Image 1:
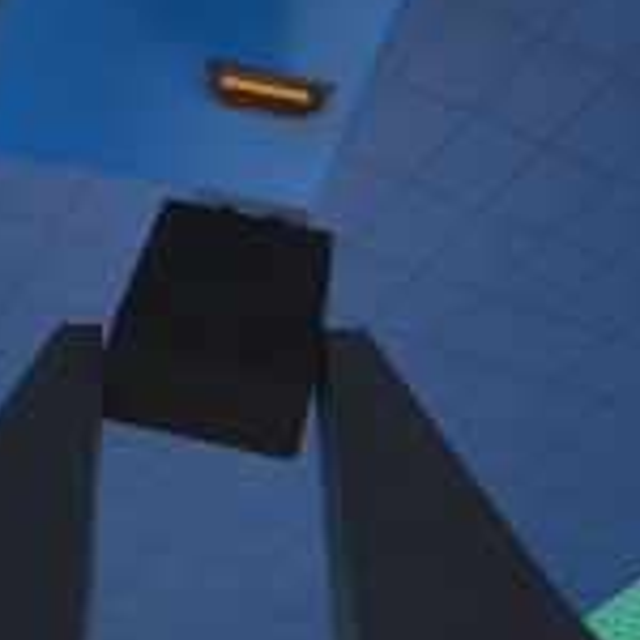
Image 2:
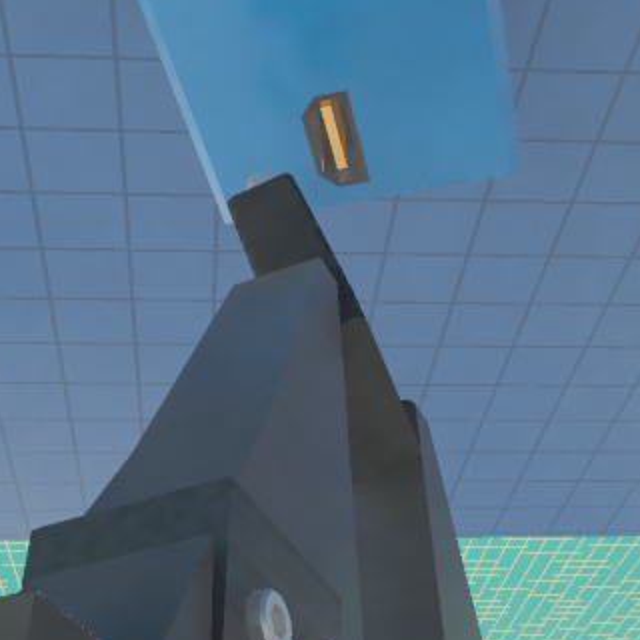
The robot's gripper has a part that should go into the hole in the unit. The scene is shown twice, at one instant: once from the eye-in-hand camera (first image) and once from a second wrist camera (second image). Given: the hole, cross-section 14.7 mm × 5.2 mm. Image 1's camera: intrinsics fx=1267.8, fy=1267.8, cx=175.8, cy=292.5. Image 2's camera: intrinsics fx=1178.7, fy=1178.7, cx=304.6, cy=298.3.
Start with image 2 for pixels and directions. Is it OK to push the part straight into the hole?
No. Tilt the part's tail end 12° left and 17° away from the camera, pivoting on its leading end. Twist it 6° clockwise, as seen from its tail end. Shift the part 8.5 mm right and 1.9 mm towards the camera. Then guide it straight in.
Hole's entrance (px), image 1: (266, 93)
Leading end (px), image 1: (251, 214)
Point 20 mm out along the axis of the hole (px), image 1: (275, 201)
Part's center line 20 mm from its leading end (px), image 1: (232, 289)
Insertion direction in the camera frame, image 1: [0.00, -0.72, 0.69]
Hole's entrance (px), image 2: (334, 142)
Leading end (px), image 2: (272, 218)
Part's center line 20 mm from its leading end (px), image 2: (305, 292)
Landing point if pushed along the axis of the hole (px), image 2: (272, 153)
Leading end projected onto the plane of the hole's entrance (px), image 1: (247, 145)
